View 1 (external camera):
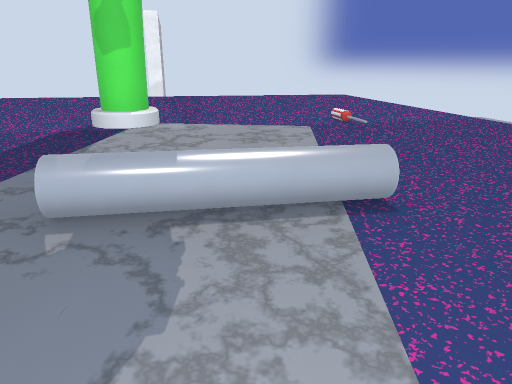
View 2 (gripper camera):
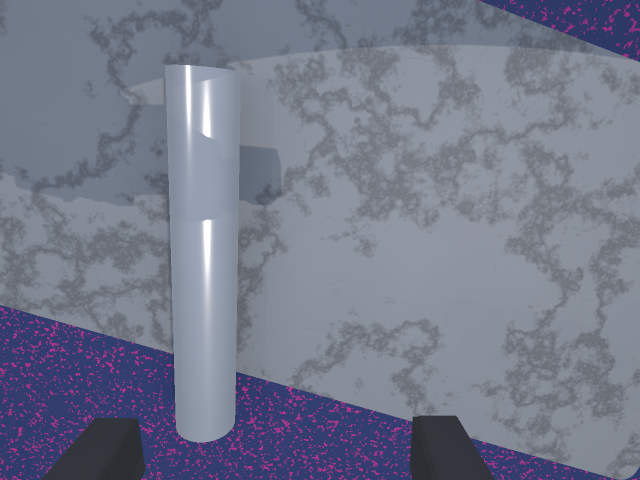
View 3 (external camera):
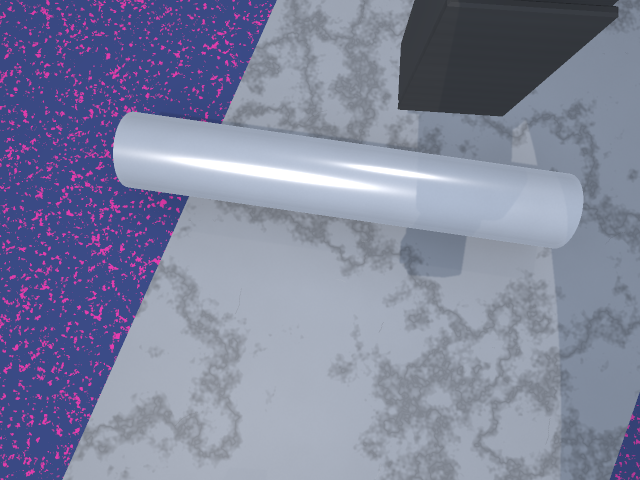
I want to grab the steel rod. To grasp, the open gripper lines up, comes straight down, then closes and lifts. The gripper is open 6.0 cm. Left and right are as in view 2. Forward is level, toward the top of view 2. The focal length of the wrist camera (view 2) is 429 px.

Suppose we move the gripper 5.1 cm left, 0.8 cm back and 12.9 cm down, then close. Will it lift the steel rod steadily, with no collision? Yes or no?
No

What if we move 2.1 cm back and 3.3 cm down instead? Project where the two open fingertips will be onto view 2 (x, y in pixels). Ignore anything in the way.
(191, 422) and (385, 420)

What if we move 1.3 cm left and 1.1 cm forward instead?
(76, 402) and (354, 399)

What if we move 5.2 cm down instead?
(202, 331) and (379, 330)

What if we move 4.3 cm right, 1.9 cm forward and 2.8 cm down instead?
(333, 311) and (552, 310)
